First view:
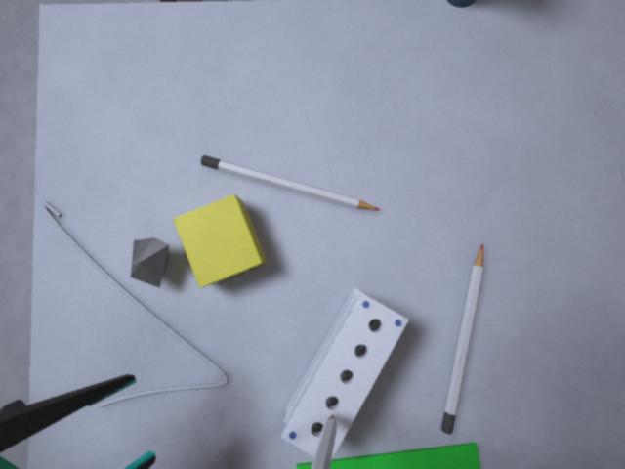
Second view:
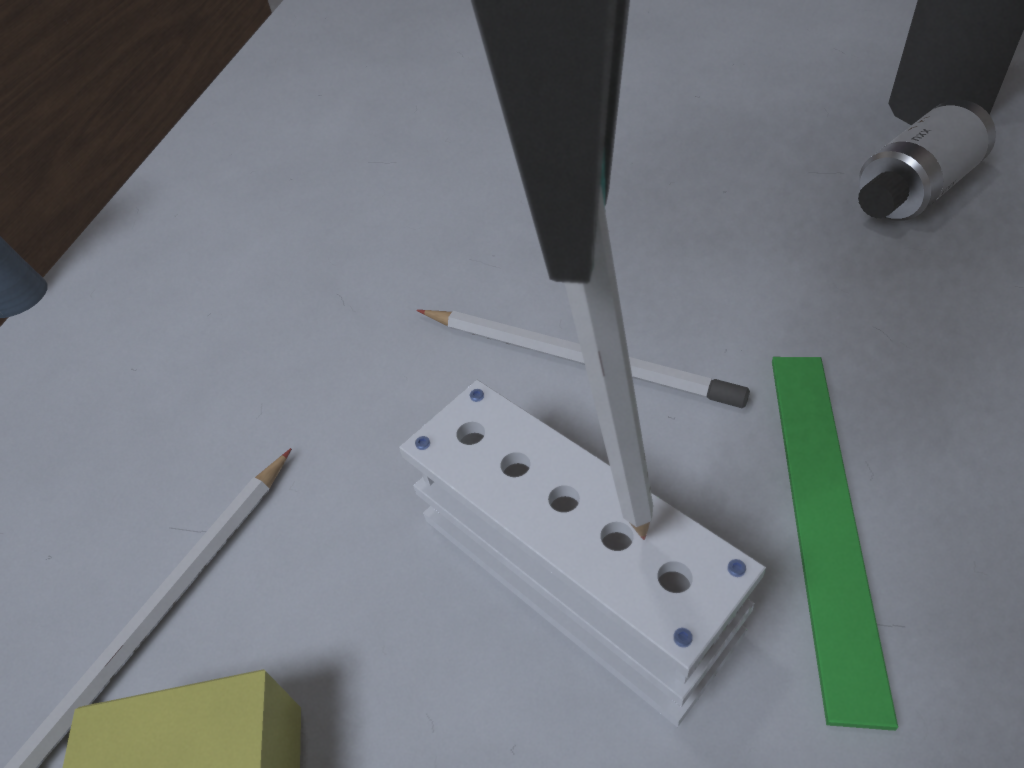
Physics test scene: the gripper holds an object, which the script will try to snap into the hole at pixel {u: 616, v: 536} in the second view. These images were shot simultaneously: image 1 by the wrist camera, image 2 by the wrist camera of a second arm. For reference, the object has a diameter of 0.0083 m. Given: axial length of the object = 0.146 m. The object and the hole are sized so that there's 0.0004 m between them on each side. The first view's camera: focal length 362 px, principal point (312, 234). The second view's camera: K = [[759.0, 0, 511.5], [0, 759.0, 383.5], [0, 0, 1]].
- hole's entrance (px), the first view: (332, 403)
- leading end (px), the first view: (333, 414)
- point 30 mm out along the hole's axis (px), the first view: (335, 424)
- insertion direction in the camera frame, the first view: [-0.01, 0.07, 1.00]
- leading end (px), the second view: (643, 538)
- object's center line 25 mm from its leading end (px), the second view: (635, 500)
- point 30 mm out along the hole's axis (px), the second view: (616, 475)
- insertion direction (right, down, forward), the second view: [0.10, 0.65, 0.75]
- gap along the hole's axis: 0.2 mm
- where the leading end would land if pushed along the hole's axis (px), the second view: (643, 539)
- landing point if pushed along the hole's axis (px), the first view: (333, 414)
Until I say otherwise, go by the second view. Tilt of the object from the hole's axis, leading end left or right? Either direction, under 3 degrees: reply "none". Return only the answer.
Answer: right
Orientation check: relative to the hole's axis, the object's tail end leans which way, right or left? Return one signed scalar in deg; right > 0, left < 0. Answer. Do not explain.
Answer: -6
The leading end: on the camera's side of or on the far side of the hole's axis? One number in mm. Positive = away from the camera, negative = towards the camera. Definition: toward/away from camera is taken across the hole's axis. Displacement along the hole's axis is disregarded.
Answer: -0.4
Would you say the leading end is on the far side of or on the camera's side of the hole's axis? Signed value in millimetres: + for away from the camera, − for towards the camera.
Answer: -0.4
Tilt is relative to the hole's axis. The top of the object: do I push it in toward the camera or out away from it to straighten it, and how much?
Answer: Out away from the camera, 7 degrees
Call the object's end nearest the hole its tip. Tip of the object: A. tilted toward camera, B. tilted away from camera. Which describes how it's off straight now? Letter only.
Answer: B
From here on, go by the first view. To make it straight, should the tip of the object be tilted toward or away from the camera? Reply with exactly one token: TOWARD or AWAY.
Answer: TOWARD
